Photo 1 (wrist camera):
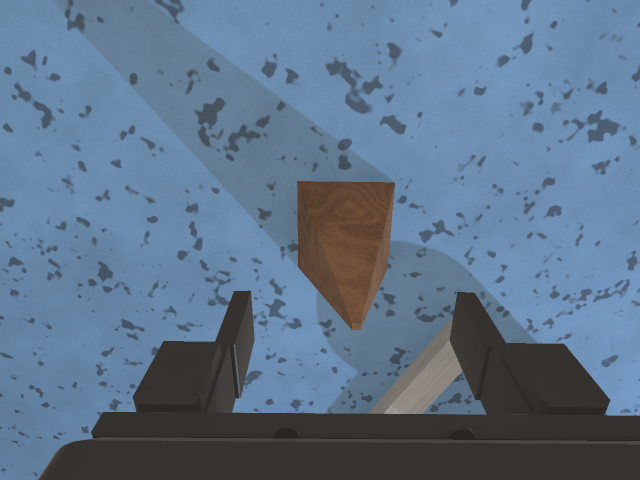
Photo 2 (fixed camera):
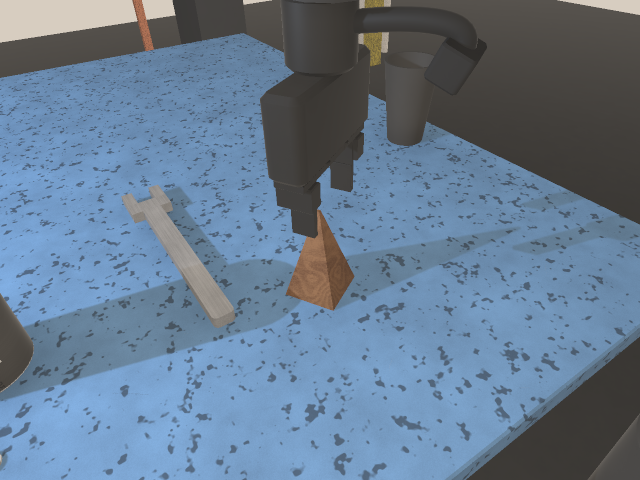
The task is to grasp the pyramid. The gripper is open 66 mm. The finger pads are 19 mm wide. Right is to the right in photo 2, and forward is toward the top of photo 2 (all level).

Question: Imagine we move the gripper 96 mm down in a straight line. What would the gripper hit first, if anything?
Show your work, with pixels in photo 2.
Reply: Path of the gripper's tip: (324, 209) to (326, 291)
Height above the table: 89 mm to -8 mm
After 53 mm, the body of the gripper hits the pyramid at (320, 210).
Answer: The pyramid
